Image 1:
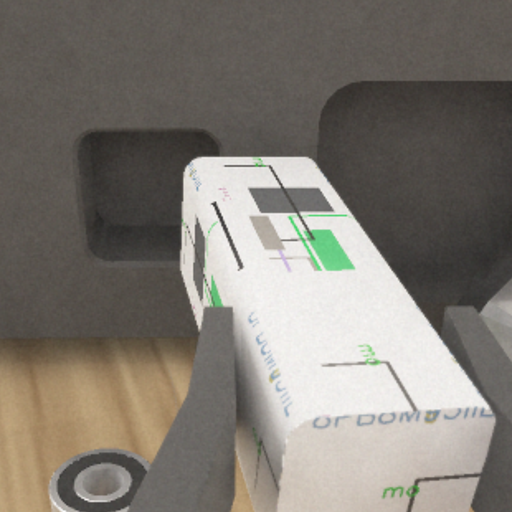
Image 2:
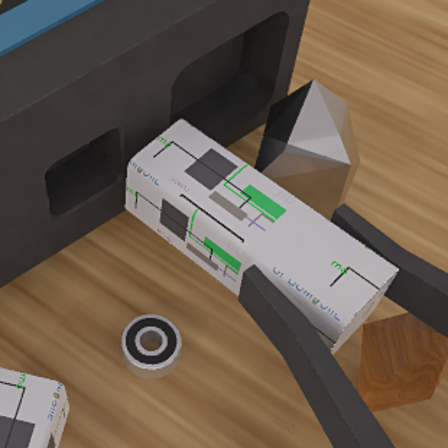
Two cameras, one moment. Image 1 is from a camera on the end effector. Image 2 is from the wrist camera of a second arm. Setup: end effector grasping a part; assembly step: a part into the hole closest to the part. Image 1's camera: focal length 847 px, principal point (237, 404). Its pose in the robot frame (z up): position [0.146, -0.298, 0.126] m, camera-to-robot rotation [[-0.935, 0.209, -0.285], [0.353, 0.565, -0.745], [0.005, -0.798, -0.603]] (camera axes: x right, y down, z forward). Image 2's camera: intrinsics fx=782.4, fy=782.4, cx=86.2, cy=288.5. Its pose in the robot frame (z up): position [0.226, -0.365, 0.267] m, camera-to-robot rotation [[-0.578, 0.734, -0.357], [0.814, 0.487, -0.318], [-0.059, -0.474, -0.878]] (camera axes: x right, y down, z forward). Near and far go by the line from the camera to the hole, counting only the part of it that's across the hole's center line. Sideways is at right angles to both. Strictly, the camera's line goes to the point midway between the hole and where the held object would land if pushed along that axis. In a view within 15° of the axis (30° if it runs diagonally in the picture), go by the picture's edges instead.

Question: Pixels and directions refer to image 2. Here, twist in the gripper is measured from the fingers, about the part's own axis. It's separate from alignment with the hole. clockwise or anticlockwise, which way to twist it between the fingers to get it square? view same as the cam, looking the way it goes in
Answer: anticlockwise
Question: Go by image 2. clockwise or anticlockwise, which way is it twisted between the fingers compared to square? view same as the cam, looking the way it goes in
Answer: clockwise
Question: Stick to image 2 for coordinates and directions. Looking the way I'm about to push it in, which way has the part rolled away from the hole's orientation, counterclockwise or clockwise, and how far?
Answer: Clockwise, 3.8°.
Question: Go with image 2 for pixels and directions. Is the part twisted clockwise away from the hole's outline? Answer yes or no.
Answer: Yes
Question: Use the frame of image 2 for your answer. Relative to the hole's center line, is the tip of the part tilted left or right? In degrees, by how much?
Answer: 9.4° left
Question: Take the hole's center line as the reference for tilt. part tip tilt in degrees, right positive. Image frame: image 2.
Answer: -9.4
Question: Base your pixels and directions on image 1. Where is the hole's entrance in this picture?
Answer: (150, 201)
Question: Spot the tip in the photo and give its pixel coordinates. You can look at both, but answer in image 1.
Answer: (248, 221)
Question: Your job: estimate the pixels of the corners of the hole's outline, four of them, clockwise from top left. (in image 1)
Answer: (74, 132), (219, 132), (220, 263), (88, 263)
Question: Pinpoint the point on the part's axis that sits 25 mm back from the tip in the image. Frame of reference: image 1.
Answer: (275, 278)
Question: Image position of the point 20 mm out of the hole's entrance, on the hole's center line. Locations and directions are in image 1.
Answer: (144, 241)
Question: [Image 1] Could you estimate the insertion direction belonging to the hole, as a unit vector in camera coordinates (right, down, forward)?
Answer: [-0.02, -0.60, 0.80]
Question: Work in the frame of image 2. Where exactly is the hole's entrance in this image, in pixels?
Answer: (86, 175)
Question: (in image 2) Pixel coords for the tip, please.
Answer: (154, 165)
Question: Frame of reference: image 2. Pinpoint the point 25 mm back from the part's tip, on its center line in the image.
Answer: (209, 205)
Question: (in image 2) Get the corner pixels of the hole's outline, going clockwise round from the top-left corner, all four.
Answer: (44, 170), (121, 125), (122, 180), (53, 222)
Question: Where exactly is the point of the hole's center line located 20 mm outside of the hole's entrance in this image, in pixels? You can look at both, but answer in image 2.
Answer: (120, 214)
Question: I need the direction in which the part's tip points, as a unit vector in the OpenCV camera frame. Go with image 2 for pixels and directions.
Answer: [-0.71, -0.60, 0.37]
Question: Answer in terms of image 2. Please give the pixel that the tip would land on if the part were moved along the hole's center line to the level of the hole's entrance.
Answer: (135, 145)
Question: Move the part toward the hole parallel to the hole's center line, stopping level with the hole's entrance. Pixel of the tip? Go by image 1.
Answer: (246, 200)
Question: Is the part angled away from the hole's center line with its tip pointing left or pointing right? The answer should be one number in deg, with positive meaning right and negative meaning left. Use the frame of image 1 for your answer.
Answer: -10.4
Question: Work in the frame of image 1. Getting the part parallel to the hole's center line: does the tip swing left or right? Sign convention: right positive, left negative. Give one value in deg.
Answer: 10.4
